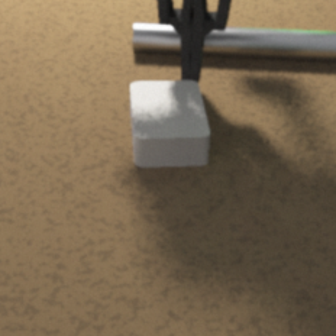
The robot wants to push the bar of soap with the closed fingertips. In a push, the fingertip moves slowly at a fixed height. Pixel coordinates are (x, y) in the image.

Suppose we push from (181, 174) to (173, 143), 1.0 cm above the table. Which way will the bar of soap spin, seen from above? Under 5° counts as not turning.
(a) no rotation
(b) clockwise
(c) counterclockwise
a
